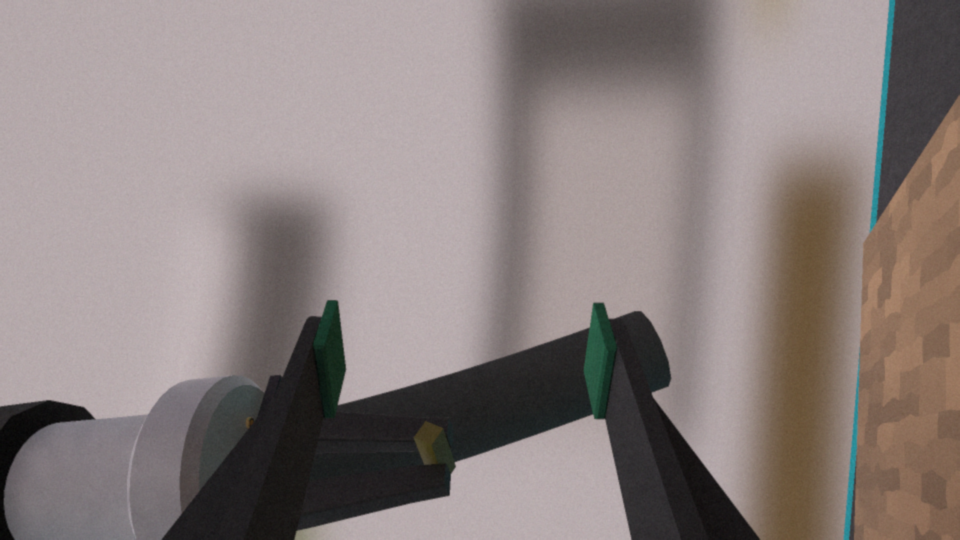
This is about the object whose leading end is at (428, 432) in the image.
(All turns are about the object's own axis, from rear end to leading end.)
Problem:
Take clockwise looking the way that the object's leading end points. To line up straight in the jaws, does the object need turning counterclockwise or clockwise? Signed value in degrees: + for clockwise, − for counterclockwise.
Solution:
29
